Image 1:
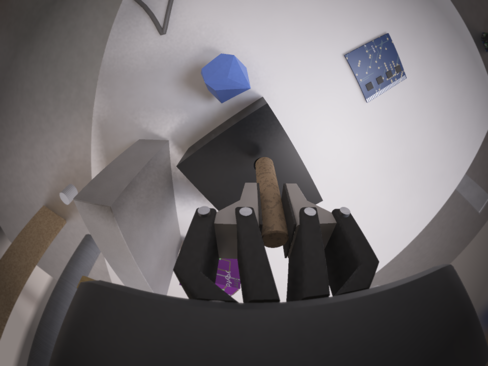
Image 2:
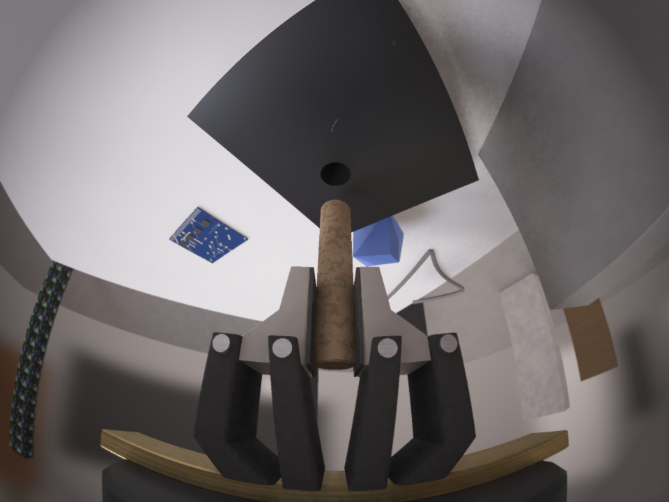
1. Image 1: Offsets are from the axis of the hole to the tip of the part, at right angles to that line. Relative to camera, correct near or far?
Far

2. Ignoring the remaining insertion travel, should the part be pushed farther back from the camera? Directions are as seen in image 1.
Yes.

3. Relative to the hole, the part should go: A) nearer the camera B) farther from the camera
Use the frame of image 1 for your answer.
B

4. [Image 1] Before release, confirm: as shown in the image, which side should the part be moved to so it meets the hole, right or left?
Left

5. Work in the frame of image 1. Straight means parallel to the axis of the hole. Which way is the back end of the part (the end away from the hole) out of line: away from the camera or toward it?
Away from the camera
